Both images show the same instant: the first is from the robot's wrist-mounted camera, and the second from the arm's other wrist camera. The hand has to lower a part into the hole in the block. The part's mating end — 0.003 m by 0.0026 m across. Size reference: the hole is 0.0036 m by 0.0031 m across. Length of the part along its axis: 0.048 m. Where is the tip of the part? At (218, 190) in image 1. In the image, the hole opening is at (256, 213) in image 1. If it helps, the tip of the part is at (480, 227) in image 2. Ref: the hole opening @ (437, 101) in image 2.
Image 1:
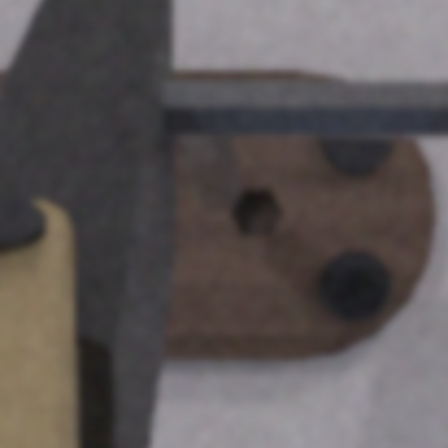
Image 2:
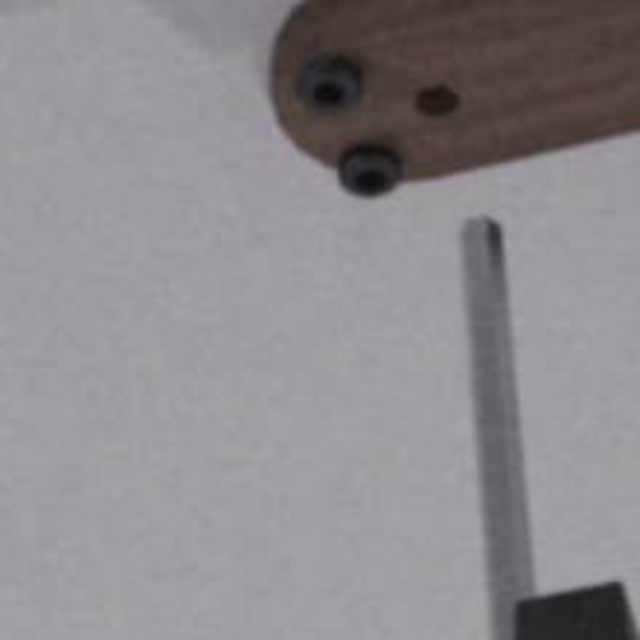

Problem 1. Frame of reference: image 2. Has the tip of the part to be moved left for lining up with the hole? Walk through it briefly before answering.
Tip at (480, 227), hole at (437, 101)
Gap along the axis ≈ 11.9 mm
Pushed straight in, it lands at (468, 100)
Its miss has a component of 31.6 px right
Scale that way ≈ 13.91 px/mm
Offset = 31.6 / 13.91 = 2.3 mm
Final answer: Yes
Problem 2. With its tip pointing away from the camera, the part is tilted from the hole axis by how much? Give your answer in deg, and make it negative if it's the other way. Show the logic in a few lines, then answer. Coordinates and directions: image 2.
Tip at (480, 227)
20 mm back along its center line: (501, 479)
If it were straight, that would be at (502, 476)
The difference has a component of 3.0 px away from the camera
At about 8.96 px/mm, that's 3.0 / 8.96 = 0.3 mm
Its tail end leans asin(0.3 / 20) = 1° that way, so its tip points toward the camera
Final answer: -1
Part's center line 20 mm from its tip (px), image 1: (209, 160)
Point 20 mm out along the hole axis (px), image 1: (250, 192)
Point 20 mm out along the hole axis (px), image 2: (454, 323)
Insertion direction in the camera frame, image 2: [-0.05, -0.73, 0.68]
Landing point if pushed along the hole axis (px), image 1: (224, 203)
